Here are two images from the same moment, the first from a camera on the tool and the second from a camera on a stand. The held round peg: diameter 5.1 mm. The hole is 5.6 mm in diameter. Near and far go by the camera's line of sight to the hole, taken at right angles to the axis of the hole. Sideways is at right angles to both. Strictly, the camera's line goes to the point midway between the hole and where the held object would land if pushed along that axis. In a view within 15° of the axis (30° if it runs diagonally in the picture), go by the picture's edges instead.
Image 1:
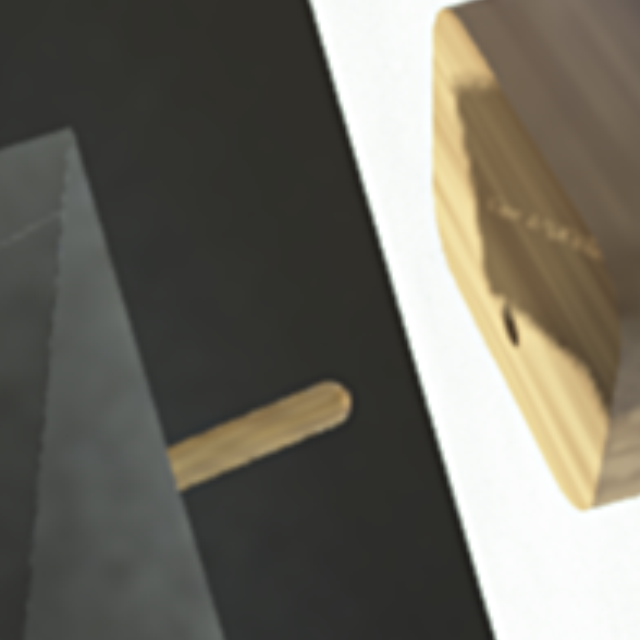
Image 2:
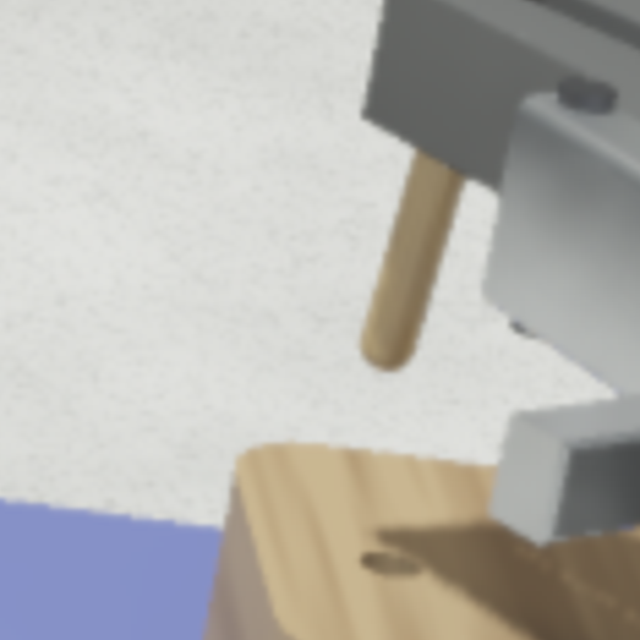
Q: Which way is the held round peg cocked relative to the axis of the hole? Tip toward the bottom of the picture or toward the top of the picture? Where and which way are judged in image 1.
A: Up
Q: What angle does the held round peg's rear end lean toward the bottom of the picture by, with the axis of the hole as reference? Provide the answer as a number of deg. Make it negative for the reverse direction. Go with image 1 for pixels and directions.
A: 7
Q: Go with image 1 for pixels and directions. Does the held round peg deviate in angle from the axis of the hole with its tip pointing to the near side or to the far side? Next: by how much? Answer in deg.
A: Far side, 8°
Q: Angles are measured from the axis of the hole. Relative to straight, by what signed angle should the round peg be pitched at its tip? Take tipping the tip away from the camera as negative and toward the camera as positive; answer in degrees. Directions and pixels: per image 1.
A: +8°
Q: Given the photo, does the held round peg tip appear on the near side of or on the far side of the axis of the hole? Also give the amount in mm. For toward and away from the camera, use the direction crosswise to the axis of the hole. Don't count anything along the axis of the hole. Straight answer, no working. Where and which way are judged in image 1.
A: Far side, 3.2 mm
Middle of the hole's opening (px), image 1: (510, 325)
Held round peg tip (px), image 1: (346, 396)
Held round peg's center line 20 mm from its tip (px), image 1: (199, 458)
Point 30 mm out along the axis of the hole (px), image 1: (266, 395)
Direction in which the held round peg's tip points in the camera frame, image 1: [0.92, -0.39, 0.03]
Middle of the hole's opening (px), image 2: (389, 565)
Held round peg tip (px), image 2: (381, 366)
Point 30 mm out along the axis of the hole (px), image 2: (447, 276)
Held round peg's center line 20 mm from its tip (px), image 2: (433, 188)
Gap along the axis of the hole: 20.3 mm
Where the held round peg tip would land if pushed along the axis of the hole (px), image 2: (343, 560)
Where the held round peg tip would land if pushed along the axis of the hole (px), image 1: (509, 349)
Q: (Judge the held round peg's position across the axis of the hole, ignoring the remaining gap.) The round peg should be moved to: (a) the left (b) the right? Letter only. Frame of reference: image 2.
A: b
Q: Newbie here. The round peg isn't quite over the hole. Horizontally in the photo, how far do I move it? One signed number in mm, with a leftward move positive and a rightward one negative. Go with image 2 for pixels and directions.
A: -4.1 mm
